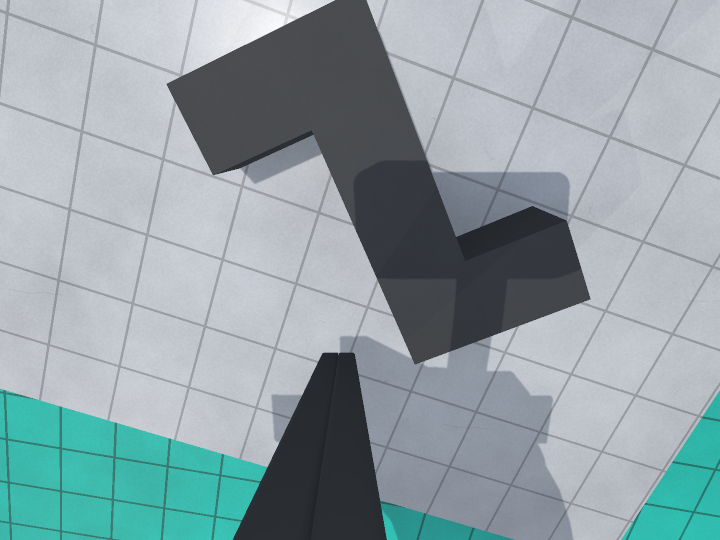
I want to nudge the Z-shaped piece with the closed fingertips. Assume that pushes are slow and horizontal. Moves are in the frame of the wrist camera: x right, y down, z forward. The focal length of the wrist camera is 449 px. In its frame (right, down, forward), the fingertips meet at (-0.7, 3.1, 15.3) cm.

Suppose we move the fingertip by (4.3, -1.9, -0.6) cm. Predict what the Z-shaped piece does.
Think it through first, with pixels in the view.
The push goes from (338, 361) to (468, 306).
In the view, it goes mostly right.
The center of mass is at (389, 192).
The push's line passes below the center of mass.
Pushing right, below the center of mass, turns it counterclockwise.
Answer: It slides, and turns counterclockwise by about 20° (seen from above).

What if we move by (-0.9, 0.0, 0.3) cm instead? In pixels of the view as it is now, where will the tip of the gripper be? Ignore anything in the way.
(314, 359)
